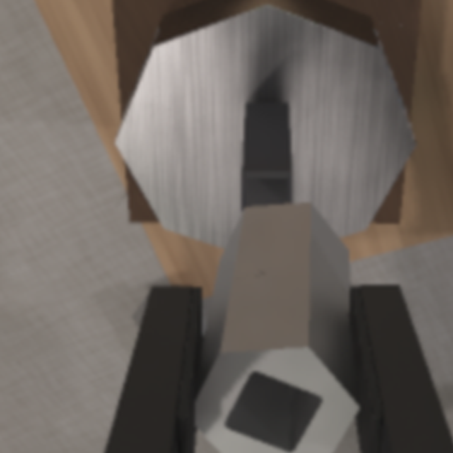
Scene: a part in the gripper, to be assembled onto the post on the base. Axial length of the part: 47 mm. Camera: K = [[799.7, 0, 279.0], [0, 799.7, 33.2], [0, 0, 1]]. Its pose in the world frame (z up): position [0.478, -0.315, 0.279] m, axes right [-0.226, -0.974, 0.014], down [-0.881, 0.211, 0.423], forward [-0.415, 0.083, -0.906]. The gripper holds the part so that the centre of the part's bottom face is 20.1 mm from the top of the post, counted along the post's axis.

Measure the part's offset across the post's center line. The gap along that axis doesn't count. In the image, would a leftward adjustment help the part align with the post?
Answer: Yes
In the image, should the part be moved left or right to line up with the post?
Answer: Left
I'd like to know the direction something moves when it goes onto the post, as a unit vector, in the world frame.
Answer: [0.00, 0.00, -1.00]
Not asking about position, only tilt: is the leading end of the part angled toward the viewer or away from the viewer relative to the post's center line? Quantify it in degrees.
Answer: away, 8°
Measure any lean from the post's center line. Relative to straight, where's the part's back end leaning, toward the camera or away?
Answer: It's leaning toward the camera.
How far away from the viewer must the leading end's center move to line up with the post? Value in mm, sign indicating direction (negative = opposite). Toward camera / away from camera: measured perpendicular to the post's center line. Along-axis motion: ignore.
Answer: -1.0
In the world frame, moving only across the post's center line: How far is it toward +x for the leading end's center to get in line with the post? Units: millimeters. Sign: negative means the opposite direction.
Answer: 1.8
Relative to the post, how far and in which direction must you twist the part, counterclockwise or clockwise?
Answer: Twist it 23° counterclockwise.
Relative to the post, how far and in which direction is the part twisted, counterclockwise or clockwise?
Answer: It's twisted 23° clockwise.
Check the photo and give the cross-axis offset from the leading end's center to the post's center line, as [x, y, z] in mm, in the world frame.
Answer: [1.8, 3.5, 0.0]
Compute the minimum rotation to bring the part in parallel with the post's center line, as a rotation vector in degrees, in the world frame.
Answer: [2, -8, 0]
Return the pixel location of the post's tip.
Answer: [267, 195]
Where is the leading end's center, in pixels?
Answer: [284, 253]
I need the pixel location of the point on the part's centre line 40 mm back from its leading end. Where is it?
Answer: [275, 382]
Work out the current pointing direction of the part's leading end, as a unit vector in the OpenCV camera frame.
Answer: [0.05, -0.30, 0.95]
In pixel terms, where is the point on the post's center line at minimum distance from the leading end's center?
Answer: [267, 250]
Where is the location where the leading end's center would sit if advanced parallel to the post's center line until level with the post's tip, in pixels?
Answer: [282, 198]
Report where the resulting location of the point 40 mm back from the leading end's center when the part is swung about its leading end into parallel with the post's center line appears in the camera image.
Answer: [288, 405]
